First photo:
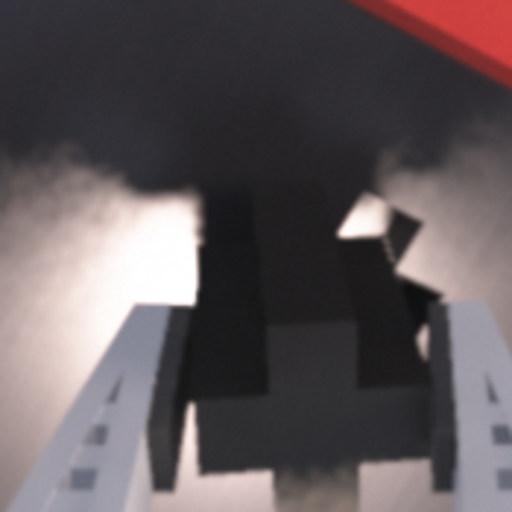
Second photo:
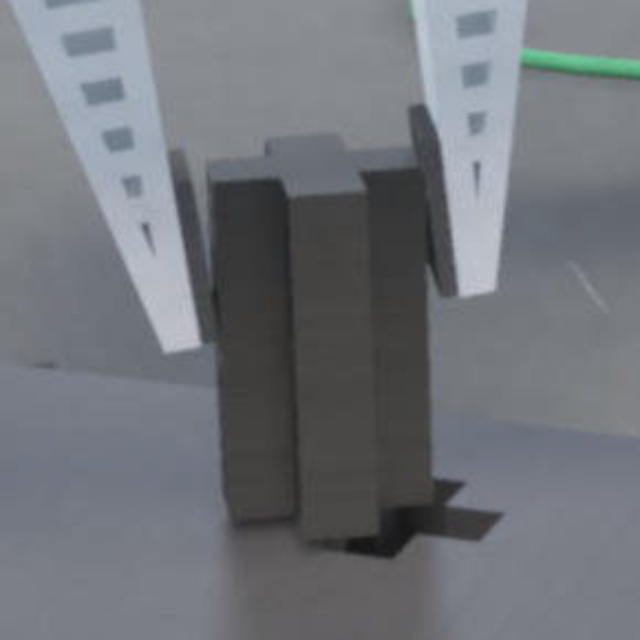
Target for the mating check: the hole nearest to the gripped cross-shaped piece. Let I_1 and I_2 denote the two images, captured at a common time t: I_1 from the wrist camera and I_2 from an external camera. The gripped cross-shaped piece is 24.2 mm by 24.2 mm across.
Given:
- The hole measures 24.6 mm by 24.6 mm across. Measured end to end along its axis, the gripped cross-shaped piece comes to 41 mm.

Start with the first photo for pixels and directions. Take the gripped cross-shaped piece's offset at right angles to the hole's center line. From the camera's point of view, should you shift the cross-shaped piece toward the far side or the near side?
The far side

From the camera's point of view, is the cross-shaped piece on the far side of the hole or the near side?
The near side

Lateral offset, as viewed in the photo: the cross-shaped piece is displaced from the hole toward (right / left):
Left

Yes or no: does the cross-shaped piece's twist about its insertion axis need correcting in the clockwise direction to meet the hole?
Yes

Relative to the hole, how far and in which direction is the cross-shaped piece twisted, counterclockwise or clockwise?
It's twisted 30.5° counterclockwise.
